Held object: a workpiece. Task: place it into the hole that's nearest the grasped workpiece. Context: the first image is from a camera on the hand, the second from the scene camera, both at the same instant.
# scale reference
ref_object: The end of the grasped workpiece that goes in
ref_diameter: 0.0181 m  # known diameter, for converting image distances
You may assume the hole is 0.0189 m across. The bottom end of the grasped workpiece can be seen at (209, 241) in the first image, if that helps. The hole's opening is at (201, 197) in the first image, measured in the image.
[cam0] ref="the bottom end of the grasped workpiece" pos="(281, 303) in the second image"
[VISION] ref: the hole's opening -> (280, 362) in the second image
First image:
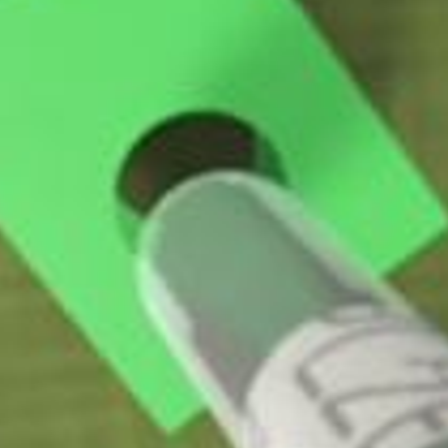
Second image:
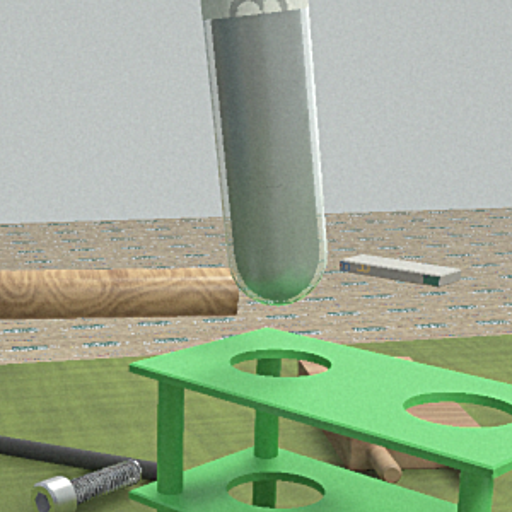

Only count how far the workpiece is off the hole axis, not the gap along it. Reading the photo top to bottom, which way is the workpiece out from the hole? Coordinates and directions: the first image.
Toward the bottom

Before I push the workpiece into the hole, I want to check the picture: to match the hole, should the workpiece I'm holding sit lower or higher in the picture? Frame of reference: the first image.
higher

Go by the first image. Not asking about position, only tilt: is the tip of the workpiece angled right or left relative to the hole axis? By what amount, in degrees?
7° left

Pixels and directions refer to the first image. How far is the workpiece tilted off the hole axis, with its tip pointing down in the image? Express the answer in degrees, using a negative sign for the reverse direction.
-1

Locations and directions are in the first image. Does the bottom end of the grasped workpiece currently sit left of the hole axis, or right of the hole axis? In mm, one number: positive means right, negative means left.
-0.3
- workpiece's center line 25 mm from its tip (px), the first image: (272, 317)
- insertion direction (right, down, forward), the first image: [-0.10, -0.31, 0.95]
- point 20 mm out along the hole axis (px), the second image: (284, 255)
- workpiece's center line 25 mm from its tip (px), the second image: (269, 166)
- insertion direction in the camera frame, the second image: [-0.01, 0.95, 0.31]
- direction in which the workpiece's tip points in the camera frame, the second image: [0.12, 0.95, 0.31]
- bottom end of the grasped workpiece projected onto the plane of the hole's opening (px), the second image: (279, 359)
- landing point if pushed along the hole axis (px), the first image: (198, 216)
